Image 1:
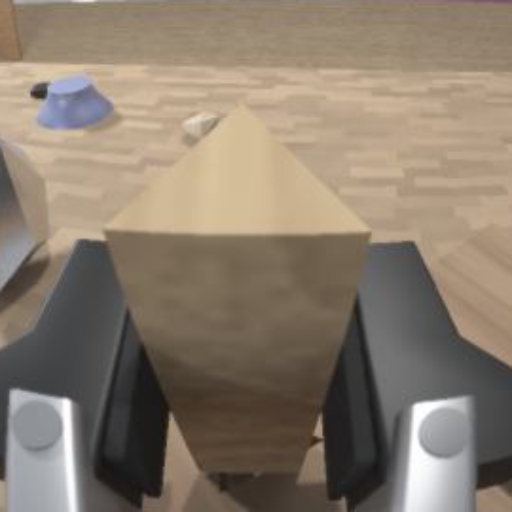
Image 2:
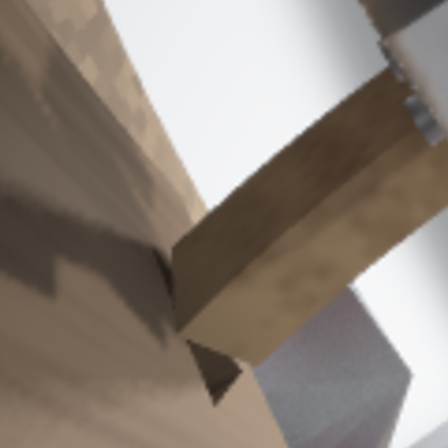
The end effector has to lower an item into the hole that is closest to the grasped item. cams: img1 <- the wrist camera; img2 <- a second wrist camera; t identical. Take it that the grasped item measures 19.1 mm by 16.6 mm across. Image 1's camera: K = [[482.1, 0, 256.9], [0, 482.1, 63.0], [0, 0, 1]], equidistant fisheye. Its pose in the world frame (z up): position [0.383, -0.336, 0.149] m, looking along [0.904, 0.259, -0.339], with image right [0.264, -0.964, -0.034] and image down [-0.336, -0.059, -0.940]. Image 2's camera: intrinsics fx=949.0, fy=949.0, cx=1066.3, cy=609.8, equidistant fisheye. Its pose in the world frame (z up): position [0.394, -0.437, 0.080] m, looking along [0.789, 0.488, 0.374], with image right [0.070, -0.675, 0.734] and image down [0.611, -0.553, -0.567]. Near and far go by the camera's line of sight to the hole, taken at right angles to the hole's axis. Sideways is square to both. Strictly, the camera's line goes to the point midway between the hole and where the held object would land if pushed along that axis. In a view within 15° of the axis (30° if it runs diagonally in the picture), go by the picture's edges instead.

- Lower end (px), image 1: (249, 448)
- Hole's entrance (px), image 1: (256, 442)
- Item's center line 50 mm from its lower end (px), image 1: (244, 335)
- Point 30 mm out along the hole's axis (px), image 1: (249, 365)
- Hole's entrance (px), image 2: (202, 339)
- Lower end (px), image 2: (202, 316)
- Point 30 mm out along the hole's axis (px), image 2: (412, 194)
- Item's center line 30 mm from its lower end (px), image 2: (400, 146)
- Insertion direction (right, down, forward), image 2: [-0.73, 0.57, -0.37]
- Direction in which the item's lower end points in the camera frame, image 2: [-0.76, 0.61, -0.22]
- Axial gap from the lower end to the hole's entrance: 1.3 mm
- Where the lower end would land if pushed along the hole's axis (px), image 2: (193, 323)
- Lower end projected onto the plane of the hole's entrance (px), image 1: (249, 450)
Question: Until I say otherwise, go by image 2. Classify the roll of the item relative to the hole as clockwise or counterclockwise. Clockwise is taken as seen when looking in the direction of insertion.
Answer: Clockwise
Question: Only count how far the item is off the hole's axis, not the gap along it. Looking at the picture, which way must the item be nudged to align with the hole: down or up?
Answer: Down
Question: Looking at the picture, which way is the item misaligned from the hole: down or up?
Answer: Up
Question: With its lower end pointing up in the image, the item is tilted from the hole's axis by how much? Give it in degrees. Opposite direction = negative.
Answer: -7
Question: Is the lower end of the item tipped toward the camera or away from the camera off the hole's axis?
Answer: Away
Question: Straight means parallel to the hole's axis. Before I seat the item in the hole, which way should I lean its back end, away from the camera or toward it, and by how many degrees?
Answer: Away from the camera, by 6 degrees.
